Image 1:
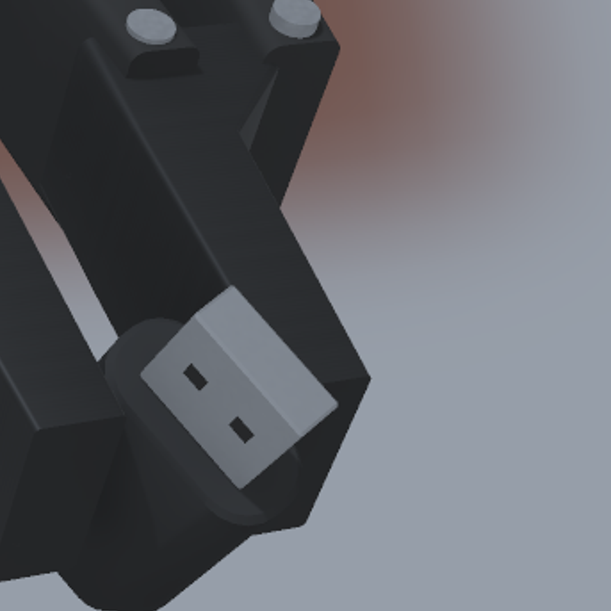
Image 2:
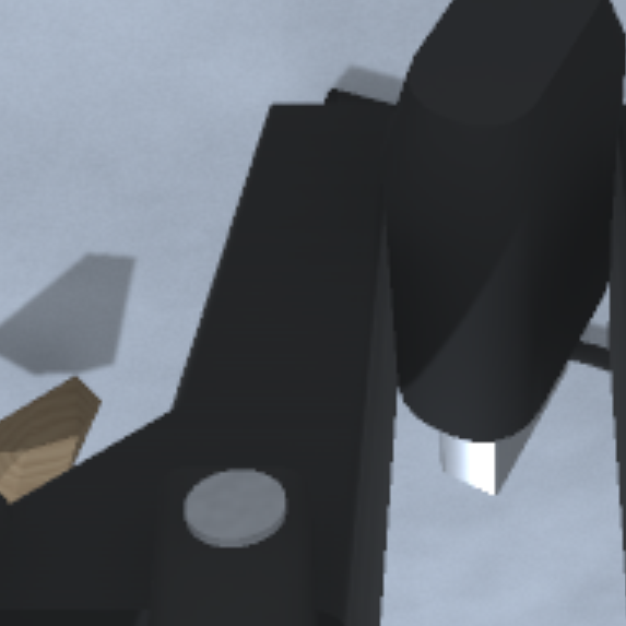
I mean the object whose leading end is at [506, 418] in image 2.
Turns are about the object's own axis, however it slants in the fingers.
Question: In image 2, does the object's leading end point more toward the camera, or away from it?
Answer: away
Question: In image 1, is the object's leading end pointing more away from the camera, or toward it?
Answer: toward
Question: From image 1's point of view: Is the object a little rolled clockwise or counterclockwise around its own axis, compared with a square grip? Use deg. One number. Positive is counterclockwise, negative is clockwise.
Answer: 27
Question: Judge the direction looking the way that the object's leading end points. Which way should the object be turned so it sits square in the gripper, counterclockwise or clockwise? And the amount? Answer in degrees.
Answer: counterclockwise, 27°
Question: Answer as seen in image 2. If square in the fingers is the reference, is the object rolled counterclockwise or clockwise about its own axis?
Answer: clockwise
